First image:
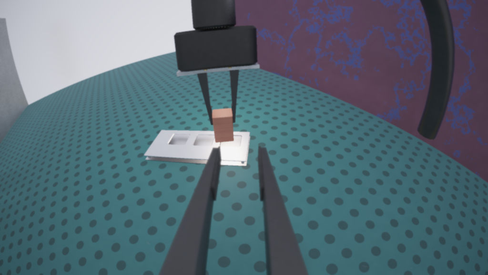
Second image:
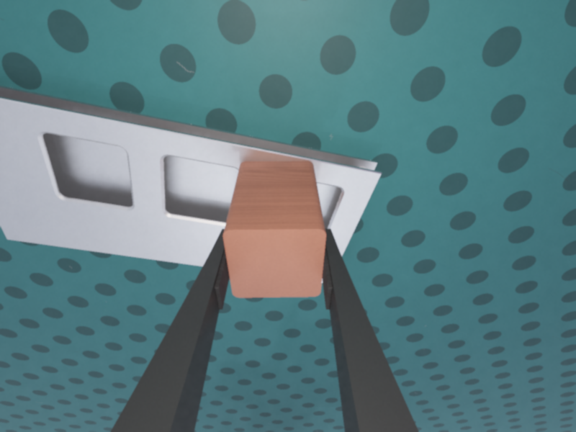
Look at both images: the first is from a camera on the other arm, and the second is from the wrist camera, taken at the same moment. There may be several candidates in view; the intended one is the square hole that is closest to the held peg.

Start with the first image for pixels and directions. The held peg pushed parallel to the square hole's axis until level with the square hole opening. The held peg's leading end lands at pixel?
(224, 137)

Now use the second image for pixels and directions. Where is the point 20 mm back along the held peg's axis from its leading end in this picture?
(276, 220)

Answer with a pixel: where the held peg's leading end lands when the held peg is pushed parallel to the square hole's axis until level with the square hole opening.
(277, 191)

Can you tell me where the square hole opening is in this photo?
(300, 210)

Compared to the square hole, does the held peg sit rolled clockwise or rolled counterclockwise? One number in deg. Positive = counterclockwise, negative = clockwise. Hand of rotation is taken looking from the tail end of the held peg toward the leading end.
12

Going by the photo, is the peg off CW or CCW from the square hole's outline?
It's off 12° CCW.

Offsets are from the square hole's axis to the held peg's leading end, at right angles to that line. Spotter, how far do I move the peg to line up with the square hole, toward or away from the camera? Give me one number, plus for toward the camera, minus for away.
-11.0 mm

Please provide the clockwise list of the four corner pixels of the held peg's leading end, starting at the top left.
(239, 161), (314, 160), (310, 220), (245, 221)

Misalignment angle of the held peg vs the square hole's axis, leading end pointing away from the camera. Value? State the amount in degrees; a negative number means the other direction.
3

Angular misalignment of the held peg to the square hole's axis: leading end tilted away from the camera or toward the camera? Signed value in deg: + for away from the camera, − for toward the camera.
3

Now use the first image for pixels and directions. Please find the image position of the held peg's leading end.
(224, 137)

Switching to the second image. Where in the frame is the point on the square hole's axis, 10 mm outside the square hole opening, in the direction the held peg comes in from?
(301, 224)

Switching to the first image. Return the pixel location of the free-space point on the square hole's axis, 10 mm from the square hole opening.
(230, 135)

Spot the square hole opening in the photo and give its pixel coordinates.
(231, 140)

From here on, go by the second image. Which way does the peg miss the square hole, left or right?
left

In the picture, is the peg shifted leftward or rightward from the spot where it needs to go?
It's shifted leftward.

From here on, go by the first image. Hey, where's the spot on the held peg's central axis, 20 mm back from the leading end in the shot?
(223, 126)

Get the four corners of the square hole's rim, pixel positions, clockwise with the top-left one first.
(223, 134), (241, 135), (239, 146), (219, 146)

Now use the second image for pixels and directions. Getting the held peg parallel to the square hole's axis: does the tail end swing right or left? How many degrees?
1° left

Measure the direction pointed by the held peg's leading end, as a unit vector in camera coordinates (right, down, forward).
[-0.02, -0.59, 0.80]

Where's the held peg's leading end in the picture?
(277, 193)

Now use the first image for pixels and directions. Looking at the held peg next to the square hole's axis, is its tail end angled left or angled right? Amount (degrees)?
1° right

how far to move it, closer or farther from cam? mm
closer, 10.8 mm
